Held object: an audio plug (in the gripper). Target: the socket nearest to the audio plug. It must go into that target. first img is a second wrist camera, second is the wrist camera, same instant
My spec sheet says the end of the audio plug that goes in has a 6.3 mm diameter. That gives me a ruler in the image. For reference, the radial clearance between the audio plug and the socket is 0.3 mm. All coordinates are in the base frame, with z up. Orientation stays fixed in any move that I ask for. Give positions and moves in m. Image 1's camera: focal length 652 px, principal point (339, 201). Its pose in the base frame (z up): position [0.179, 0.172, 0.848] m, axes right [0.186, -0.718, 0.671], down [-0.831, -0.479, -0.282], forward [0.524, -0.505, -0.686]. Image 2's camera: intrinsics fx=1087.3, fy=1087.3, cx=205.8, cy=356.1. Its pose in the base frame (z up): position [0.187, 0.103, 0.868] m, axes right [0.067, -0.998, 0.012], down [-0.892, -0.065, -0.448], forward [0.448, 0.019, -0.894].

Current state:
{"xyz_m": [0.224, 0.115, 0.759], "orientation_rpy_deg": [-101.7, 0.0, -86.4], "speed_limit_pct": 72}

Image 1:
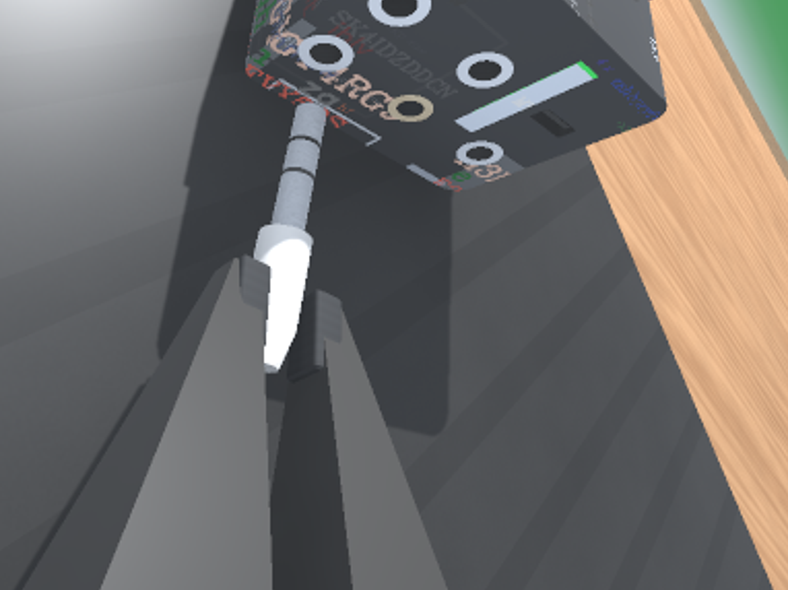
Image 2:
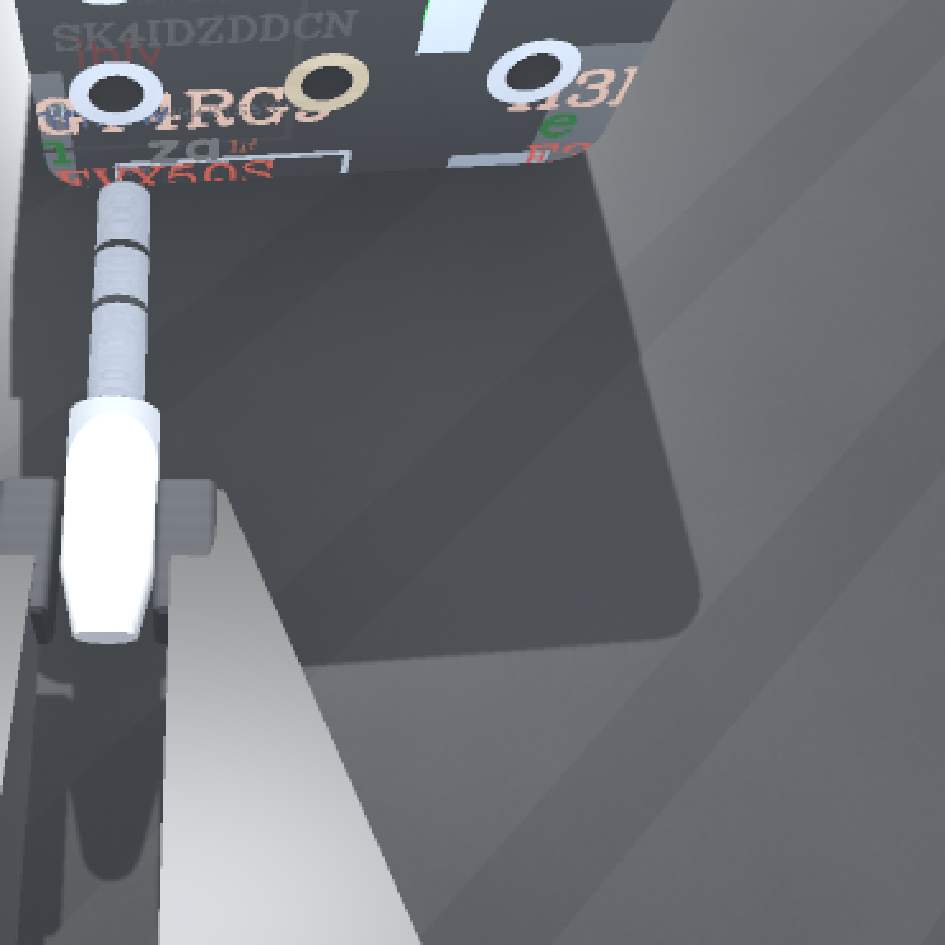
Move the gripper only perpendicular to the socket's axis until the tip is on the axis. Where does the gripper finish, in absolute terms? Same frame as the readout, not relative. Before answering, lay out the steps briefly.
Now at [0.224, 0.115, 0.759]
Move by [0.000, 0.000, 0.003]
x: 0.224 + 0.000 = 0.224
y: 0.115 + 0.000 = 0.115
z: 0.759 + 0.003 = 0.762
Answer: [0.224, 0.115, 0.762]

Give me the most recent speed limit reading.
72%
